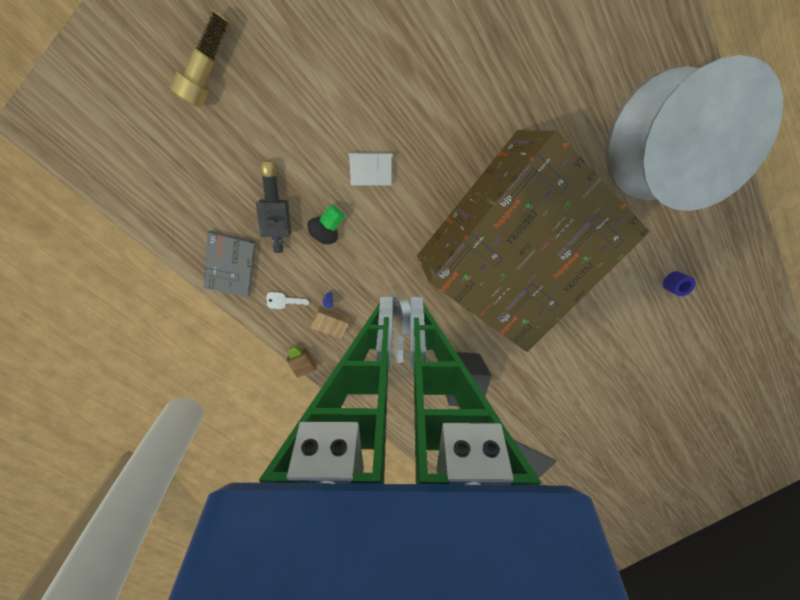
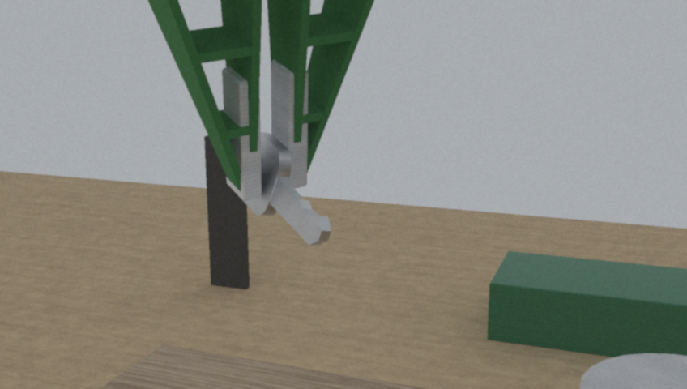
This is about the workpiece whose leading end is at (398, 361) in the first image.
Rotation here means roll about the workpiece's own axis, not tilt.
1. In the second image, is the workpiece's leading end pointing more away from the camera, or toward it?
Toward
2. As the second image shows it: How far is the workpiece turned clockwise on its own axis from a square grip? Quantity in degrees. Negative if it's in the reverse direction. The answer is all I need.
19
